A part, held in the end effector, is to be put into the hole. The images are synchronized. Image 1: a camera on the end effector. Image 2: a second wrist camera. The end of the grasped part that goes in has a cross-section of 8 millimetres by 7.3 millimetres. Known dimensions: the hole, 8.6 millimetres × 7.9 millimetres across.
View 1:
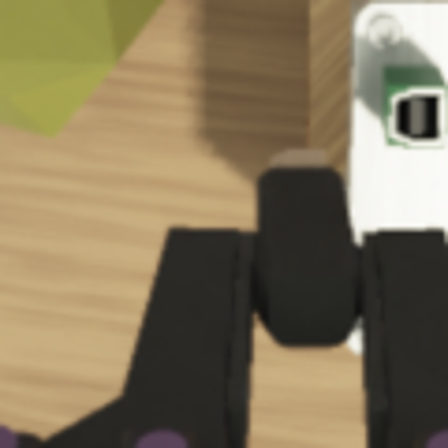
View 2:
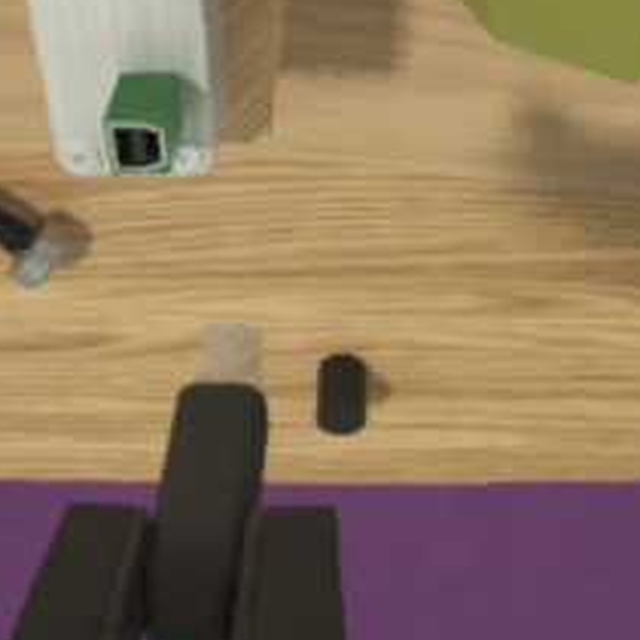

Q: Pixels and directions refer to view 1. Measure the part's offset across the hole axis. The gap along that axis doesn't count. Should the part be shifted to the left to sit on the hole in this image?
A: No
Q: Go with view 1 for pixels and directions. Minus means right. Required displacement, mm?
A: -19.4 mm
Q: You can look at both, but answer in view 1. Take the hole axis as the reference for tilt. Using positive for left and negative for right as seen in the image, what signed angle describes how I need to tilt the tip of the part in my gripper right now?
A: -2°
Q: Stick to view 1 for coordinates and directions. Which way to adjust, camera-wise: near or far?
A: Far.
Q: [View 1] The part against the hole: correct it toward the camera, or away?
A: away
